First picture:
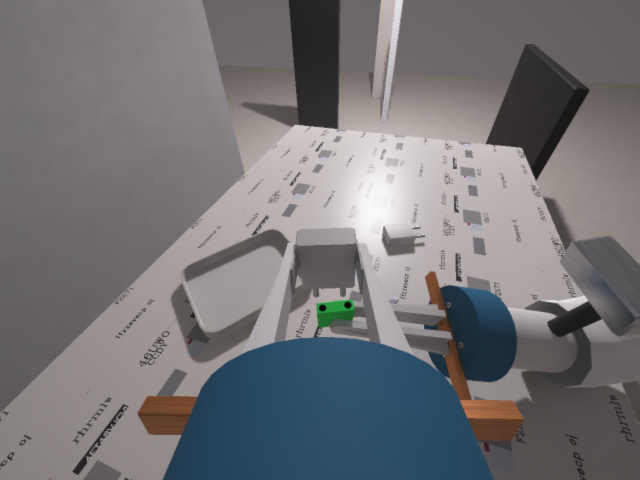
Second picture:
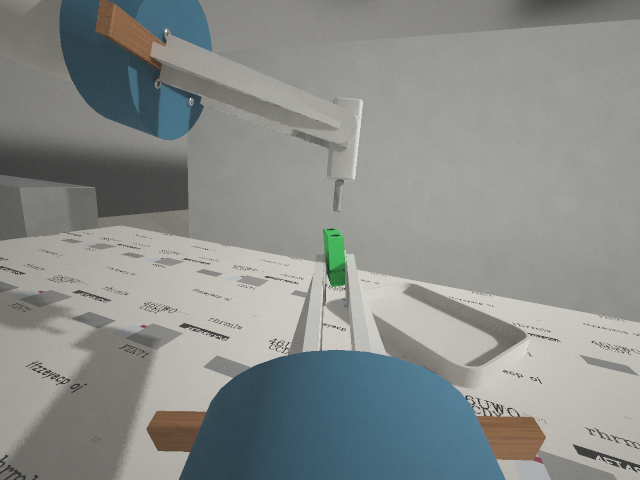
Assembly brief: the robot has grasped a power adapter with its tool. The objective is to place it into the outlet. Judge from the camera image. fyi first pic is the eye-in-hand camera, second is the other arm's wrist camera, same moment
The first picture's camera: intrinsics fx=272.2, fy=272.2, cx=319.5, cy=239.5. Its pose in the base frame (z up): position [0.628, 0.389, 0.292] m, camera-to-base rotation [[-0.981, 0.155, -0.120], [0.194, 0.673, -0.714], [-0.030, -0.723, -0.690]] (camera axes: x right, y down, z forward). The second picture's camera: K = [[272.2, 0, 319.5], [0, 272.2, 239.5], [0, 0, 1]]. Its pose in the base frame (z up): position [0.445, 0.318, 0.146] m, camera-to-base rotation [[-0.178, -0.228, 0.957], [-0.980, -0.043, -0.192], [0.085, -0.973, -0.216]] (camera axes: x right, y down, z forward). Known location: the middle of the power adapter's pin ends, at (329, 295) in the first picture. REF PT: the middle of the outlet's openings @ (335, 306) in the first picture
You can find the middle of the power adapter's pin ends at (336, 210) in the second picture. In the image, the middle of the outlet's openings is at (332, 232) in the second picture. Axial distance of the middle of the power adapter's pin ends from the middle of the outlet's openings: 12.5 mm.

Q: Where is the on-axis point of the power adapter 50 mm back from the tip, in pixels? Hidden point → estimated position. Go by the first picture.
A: (326, 245)

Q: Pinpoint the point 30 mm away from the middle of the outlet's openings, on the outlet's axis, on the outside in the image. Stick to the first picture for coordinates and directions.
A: (336, 287)

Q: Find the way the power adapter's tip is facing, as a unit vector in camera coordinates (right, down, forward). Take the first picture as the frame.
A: [0.06, 0.72, 0.69]

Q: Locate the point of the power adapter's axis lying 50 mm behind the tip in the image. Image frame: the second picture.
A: (345, 121)

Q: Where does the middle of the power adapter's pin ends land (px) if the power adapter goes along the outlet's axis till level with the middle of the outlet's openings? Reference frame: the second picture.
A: (337, 230)

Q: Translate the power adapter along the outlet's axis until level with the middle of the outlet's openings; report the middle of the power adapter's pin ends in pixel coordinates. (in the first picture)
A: (329, 302)

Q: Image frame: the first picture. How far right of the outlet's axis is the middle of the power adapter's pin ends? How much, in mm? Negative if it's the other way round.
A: -4.4

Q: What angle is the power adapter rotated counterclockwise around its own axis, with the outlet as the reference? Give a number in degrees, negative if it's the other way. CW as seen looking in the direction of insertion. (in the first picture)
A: -7

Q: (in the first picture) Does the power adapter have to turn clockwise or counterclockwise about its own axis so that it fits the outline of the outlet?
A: counterclockwise

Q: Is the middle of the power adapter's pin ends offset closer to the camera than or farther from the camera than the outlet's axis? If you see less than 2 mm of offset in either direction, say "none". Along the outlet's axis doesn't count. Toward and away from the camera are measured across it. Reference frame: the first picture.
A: farther

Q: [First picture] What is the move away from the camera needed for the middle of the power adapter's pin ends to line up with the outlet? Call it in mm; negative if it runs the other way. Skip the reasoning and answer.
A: -2.9

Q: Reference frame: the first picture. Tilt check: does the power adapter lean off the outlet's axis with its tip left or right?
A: right

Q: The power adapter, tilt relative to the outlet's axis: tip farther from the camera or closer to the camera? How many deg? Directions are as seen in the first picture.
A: closer, 8°

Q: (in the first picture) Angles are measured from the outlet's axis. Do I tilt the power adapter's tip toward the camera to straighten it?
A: No.

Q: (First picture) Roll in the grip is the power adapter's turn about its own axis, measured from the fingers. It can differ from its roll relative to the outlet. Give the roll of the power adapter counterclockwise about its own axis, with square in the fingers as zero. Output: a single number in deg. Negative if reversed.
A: 0

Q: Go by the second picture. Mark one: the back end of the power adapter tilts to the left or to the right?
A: right

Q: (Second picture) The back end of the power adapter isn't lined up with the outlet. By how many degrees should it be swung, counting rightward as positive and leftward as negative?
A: -8°

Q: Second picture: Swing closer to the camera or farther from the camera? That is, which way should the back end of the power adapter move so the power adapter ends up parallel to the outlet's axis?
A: closer

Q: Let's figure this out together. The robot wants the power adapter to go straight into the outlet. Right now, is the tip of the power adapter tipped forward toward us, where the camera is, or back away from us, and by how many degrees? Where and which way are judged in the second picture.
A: Forward toward us, 3 degrees.
